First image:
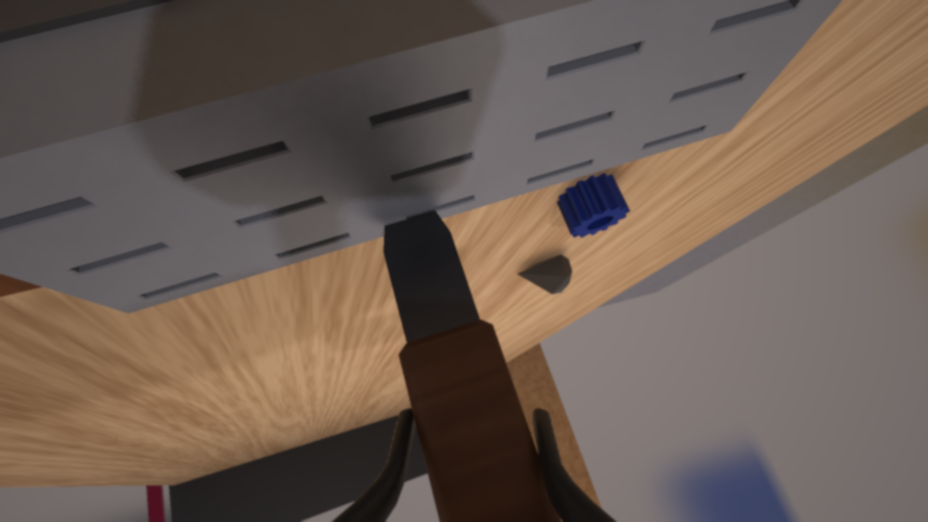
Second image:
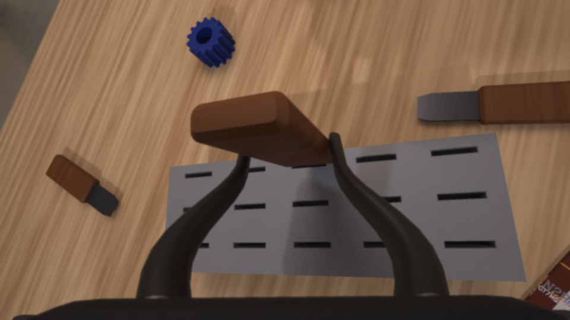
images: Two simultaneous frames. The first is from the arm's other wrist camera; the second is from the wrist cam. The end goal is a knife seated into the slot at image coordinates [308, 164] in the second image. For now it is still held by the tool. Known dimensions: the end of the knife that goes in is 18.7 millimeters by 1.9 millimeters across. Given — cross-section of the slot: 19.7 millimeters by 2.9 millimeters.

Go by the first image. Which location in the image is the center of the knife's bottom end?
(410, 219)
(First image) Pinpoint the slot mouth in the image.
(440, 208)
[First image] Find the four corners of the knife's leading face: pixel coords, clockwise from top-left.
(384, 225), (435, 210), (436, 212), (385, 227)
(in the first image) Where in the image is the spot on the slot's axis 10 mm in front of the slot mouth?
(450, 239)
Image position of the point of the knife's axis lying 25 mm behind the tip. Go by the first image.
(434, 300)
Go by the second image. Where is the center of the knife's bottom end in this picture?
(323, 163)
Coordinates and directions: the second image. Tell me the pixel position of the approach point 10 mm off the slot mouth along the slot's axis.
(303, 160)
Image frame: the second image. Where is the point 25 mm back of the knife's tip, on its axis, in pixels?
(313, 157)
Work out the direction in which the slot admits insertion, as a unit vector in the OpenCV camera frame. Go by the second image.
[0.31, 0.21, 0.93]
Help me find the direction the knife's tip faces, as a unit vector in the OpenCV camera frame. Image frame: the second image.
[0.30, 0.12, 0.94]
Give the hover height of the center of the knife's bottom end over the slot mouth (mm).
0.7
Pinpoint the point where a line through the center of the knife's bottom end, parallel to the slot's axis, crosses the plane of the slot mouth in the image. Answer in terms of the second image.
(323, 163)
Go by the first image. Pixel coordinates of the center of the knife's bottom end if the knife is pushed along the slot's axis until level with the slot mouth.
(409, 216)
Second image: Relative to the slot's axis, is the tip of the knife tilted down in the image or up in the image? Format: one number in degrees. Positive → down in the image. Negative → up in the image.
-5
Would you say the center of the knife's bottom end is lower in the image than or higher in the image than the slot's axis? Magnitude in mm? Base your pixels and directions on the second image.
0.0 mm
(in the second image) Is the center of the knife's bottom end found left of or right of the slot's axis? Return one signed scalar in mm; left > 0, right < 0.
-8.8
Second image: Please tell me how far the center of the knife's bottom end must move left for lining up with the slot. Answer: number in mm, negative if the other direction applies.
8.8
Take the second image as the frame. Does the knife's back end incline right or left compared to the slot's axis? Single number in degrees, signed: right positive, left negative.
0
